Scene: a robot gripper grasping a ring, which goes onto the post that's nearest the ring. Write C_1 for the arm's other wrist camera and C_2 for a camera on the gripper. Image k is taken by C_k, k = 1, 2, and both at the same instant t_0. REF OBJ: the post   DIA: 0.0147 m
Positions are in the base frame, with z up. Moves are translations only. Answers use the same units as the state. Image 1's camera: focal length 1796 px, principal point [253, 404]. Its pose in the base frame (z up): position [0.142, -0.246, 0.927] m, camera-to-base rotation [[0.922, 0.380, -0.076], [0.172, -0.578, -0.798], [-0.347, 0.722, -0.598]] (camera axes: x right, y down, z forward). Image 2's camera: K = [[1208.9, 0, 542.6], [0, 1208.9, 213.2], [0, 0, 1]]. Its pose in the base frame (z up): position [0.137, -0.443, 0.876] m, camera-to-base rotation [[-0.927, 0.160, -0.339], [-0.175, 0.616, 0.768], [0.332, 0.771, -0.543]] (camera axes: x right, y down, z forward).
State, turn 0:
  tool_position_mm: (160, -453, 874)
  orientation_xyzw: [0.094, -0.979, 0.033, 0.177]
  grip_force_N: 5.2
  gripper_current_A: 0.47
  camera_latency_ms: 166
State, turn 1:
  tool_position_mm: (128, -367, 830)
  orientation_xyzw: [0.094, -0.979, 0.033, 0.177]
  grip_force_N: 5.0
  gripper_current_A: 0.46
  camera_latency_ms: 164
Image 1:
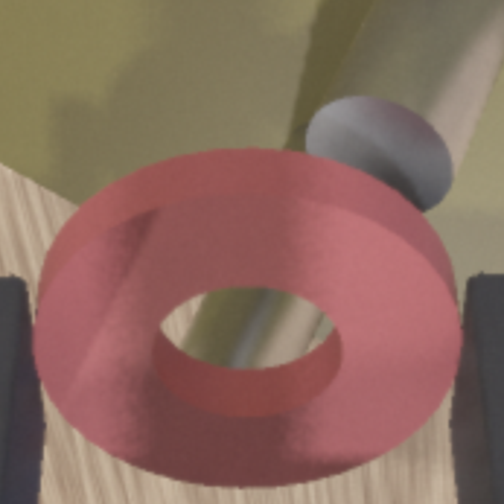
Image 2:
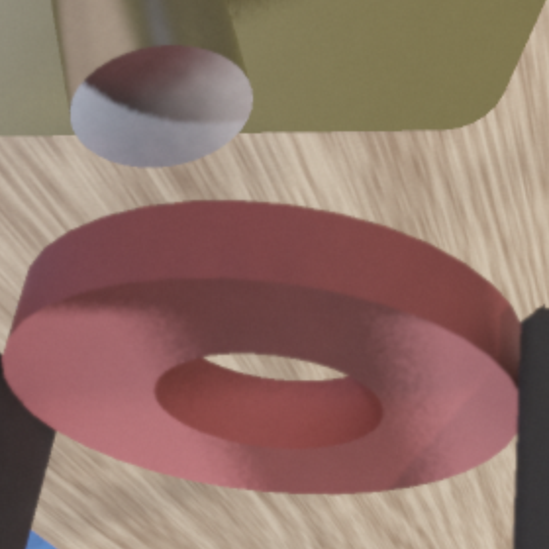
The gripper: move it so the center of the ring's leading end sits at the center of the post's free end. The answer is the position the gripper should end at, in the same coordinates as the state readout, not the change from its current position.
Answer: (133, -368, 807)

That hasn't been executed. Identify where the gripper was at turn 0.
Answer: (160, -453, 874)
